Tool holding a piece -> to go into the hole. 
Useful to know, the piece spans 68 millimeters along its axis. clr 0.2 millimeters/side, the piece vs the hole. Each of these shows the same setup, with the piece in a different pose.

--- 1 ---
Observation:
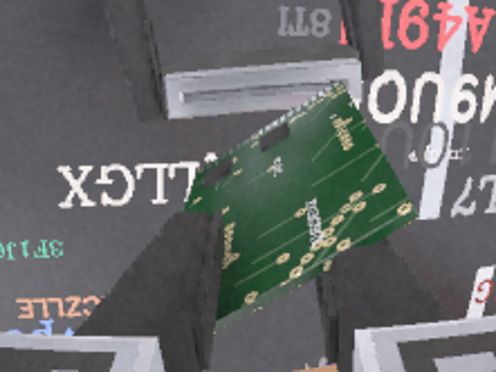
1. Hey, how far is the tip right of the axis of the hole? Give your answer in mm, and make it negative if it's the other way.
-2
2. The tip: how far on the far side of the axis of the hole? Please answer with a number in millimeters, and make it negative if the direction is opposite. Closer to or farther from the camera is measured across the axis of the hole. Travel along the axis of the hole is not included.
6
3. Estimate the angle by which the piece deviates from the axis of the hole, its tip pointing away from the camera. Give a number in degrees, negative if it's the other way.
2
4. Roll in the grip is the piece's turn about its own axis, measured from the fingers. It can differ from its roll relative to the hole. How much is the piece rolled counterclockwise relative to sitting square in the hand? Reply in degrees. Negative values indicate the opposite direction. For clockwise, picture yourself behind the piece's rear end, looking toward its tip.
31
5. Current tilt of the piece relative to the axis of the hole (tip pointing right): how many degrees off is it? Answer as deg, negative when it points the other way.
5

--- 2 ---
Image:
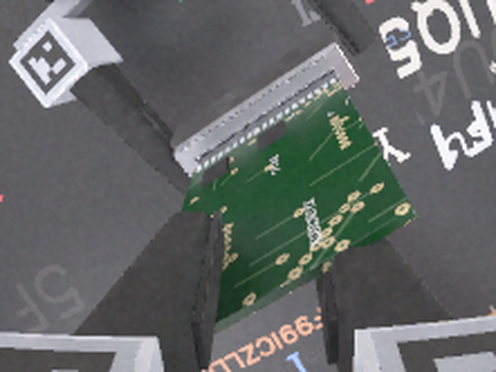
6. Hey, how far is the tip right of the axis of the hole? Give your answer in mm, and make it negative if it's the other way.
0
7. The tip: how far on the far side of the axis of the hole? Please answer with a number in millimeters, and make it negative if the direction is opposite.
0
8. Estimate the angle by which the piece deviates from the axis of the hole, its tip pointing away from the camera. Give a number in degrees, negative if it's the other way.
0
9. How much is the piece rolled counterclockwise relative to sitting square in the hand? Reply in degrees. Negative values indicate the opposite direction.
31
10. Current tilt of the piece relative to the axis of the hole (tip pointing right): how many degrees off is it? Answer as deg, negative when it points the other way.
0

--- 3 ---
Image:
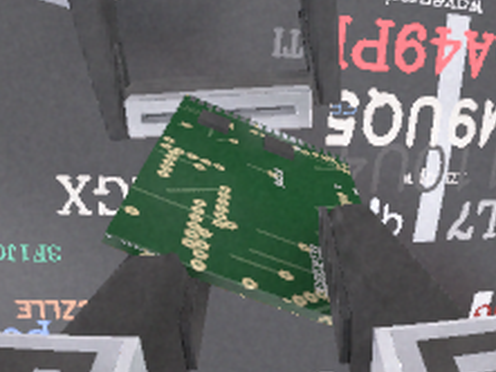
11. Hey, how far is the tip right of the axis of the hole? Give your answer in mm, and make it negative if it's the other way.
12
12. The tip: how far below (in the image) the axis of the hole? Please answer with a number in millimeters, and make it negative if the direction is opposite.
0
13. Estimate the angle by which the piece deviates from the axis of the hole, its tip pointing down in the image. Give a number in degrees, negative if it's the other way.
-1
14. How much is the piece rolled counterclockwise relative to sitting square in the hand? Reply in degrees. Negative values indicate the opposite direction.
-26
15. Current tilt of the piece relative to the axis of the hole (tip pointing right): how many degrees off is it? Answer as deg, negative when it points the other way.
2

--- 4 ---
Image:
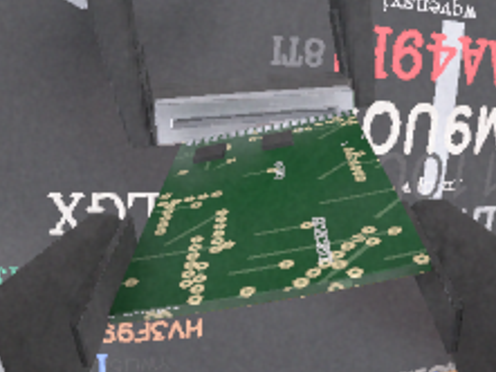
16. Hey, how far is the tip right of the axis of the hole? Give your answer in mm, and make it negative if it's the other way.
2
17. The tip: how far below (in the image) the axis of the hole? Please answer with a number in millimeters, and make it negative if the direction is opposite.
1
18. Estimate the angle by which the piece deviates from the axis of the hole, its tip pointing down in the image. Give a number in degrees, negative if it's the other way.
-3
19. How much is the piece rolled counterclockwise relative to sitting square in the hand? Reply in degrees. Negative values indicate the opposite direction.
8
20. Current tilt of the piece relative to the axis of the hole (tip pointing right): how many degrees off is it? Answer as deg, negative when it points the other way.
6

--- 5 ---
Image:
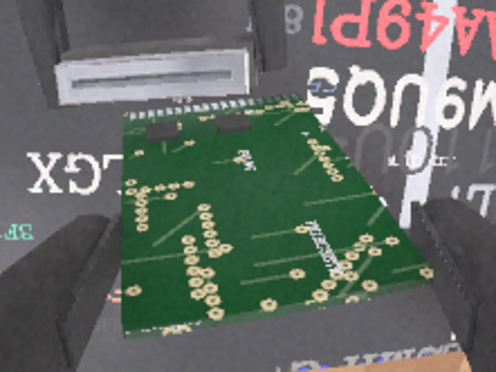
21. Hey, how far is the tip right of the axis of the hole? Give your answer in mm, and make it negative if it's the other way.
16
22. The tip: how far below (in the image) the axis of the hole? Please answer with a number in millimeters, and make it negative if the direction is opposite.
4
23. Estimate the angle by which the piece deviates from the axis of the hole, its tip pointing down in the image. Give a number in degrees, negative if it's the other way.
-7
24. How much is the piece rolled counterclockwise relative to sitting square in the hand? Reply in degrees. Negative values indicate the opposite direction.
-1
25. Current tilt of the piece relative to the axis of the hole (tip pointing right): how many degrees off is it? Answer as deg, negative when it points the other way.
-12

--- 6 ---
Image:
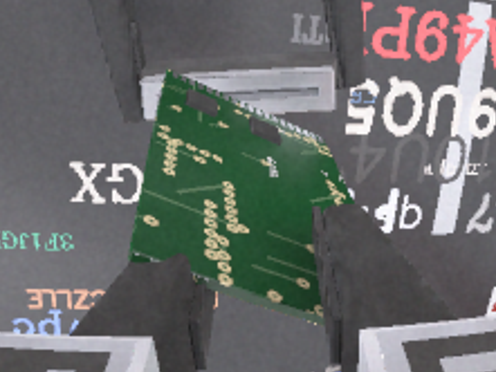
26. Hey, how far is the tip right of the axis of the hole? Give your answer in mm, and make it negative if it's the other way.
3
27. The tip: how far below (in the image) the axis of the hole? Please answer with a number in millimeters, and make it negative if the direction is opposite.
0
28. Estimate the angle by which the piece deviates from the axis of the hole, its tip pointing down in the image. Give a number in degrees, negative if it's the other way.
-7
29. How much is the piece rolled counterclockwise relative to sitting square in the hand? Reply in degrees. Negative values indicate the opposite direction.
-30
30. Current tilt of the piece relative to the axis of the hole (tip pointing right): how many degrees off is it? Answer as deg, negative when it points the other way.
-6

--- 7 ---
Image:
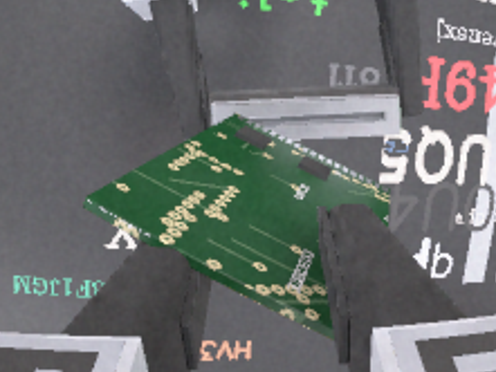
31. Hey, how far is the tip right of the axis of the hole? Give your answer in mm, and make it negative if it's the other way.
0
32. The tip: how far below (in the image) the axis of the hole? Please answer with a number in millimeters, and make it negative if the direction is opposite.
6
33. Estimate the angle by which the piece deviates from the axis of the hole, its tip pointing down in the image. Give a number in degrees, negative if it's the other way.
-1
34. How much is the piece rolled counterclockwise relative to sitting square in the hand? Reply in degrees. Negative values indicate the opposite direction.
-27
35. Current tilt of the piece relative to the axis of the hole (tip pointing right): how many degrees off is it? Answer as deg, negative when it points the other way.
12

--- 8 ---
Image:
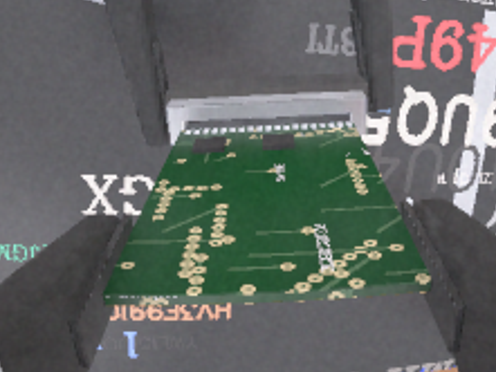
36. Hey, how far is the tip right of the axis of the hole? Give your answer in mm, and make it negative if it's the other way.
0
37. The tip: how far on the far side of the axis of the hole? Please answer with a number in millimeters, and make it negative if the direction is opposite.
0
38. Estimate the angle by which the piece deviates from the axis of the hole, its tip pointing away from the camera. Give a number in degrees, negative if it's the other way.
0
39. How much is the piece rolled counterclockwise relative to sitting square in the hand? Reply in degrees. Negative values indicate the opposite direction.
0
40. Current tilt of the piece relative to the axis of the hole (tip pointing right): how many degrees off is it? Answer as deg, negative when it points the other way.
0
